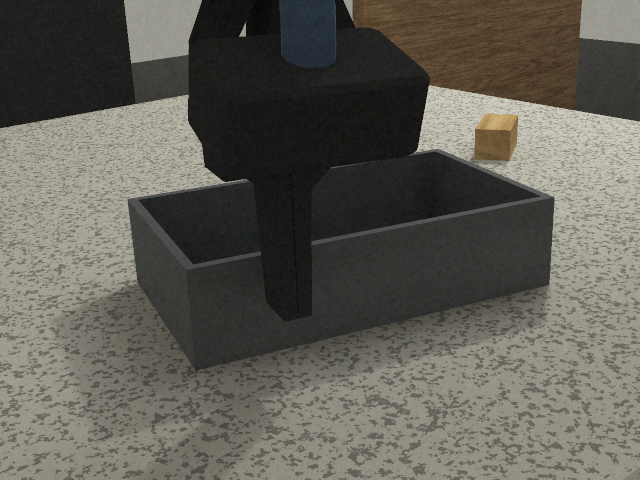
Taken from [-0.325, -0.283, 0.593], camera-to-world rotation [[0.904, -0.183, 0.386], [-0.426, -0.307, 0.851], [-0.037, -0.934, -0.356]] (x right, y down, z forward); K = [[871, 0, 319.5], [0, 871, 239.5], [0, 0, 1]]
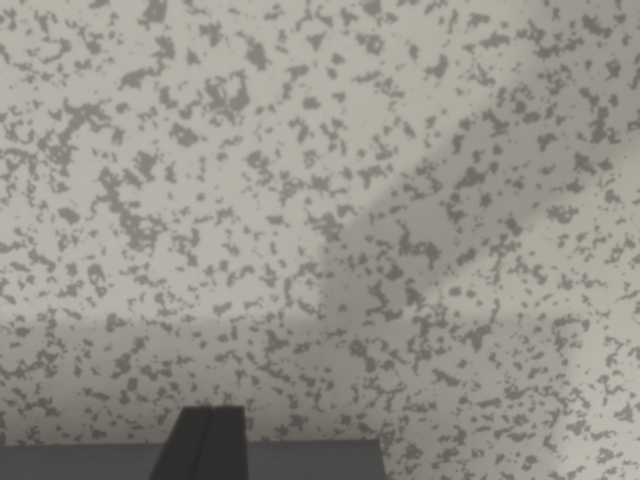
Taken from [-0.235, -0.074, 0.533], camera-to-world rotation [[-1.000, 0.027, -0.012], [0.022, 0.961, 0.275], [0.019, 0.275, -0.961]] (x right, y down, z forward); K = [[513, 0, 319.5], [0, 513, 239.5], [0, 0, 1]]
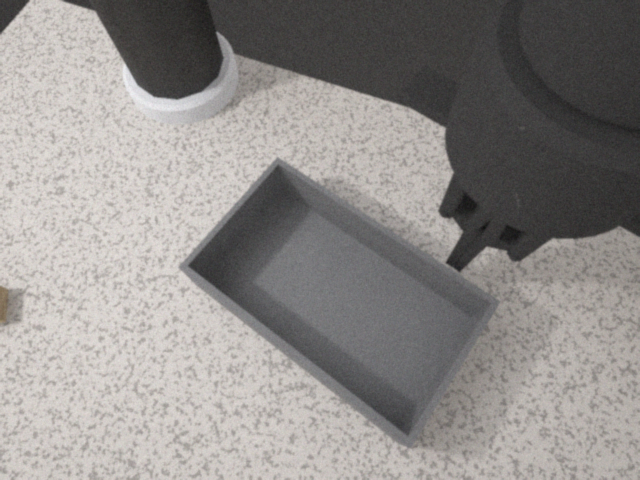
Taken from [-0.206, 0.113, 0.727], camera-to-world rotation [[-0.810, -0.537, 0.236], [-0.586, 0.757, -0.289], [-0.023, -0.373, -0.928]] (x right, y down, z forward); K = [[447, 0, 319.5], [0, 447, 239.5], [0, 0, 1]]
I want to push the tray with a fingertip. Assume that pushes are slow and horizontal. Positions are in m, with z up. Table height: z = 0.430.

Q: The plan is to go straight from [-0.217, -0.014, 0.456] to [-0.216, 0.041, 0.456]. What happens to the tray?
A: It slides, and turns clockwise by about 20° (seen from above).
